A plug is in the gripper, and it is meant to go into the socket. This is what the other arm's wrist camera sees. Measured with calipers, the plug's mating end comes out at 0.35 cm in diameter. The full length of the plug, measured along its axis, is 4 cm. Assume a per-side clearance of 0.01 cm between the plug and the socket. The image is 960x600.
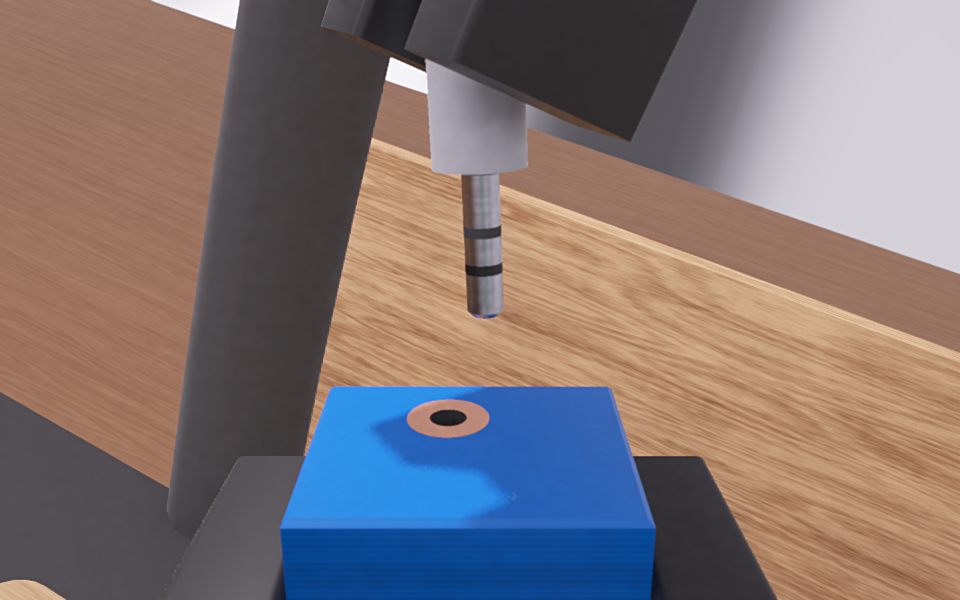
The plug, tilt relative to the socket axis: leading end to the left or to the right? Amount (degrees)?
Right, 2°
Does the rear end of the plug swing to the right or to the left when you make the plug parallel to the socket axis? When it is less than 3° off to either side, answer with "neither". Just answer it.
neither
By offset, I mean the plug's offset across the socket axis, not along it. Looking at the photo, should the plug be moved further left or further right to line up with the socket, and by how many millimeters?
Further left, 3.7 mm
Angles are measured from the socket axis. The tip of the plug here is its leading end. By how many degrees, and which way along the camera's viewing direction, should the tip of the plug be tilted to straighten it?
4° away from the camera
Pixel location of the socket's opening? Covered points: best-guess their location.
(448, 418)
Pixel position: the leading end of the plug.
(485, 314)
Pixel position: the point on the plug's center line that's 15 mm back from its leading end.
(479, 156)
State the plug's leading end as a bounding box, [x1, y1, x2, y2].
[473, 311, 498, 318]
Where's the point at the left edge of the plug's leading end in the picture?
(473, 315)
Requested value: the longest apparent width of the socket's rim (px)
37 px
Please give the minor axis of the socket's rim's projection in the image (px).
17 px
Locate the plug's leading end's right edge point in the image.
(498, 314)
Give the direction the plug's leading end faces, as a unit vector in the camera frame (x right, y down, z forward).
[0.04, 0.96, 0.28]
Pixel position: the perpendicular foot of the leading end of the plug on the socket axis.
(446, 313)
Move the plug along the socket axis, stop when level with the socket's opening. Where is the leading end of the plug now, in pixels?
(485, 419)
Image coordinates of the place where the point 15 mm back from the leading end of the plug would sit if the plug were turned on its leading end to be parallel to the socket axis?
(486, 158)
